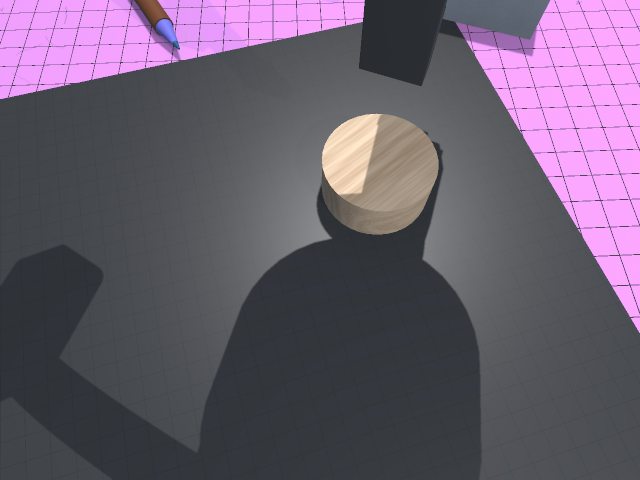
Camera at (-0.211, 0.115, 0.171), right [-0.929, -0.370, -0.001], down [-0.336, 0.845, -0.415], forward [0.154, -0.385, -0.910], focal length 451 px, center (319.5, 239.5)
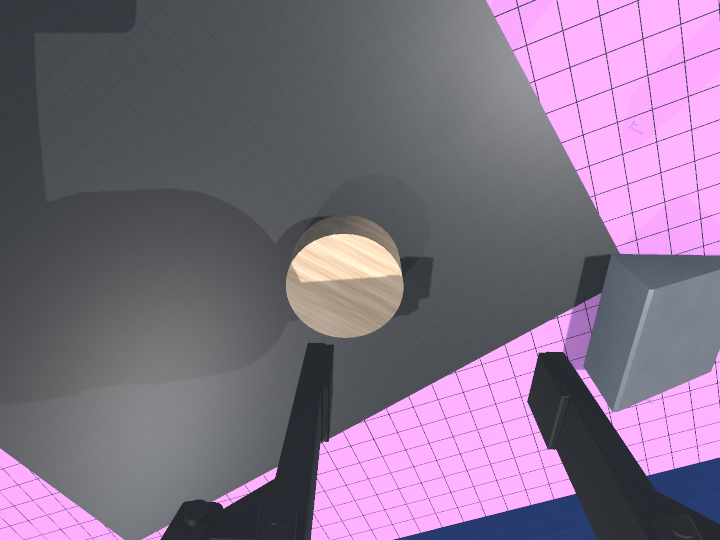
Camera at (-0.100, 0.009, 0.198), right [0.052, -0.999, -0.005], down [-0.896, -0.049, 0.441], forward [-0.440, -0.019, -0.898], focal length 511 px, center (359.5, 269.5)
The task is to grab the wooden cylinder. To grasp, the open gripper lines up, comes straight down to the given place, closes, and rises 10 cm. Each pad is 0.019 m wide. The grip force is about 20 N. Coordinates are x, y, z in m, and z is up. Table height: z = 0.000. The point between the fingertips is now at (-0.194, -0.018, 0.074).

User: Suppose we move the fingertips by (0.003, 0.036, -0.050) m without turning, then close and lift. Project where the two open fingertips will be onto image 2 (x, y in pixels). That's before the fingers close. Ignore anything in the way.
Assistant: (246, 277) and (402, 283)

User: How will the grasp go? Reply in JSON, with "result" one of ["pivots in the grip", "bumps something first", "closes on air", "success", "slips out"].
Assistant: {"result": "closes on air"}
